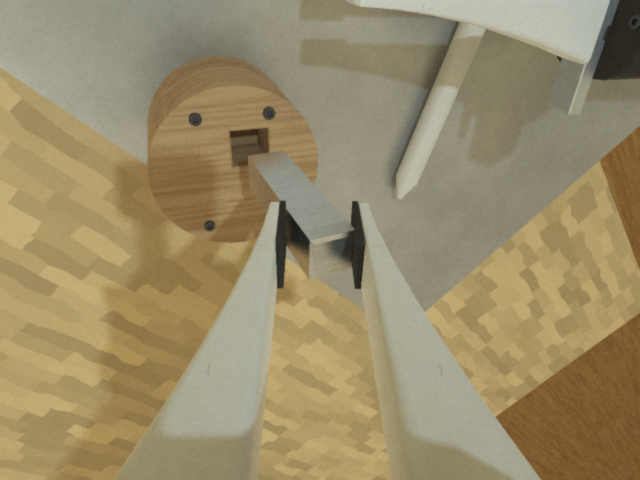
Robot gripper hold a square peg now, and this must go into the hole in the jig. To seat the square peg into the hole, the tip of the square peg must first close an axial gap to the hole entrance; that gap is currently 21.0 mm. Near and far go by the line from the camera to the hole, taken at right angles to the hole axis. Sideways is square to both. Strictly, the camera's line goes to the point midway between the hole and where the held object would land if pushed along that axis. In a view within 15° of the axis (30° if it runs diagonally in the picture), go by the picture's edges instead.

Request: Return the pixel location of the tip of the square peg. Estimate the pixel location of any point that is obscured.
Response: (265, 169)
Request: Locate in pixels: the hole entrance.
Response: (250, 148)
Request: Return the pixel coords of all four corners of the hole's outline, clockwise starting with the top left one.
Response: (229, 131), (268, 128), (270, 163), (233, 168)
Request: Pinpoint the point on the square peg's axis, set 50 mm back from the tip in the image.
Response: (320, 240)
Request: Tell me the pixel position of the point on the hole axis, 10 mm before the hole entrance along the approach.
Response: (255, 158)
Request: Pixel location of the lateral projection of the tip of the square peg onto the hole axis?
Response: (260, 169)
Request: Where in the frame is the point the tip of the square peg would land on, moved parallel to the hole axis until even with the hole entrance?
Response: (255, 148)
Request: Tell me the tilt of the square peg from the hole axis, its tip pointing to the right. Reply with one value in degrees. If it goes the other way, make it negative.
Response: -6
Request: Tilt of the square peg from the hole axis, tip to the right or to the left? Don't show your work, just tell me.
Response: Left
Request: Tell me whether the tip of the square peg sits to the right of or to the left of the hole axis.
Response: Right
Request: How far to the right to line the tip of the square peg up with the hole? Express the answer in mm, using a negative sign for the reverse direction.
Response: -1.7
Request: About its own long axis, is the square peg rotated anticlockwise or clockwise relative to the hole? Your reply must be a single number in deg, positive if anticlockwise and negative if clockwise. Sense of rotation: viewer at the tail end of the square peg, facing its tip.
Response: 0
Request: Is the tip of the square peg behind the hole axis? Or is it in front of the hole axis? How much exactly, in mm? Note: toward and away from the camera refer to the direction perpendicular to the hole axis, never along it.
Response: Behind, 0.7 mm
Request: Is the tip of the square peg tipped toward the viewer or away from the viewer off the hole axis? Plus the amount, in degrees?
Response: Toward, 4°
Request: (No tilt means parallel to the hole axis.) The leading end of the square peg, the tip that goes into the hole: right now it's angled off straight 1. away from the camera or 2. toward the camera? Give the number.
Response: 2
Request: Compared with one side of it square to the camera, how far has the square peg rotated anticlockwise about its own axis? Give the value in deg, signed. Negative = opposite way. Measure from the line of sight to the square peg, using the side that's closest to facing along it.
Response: -32
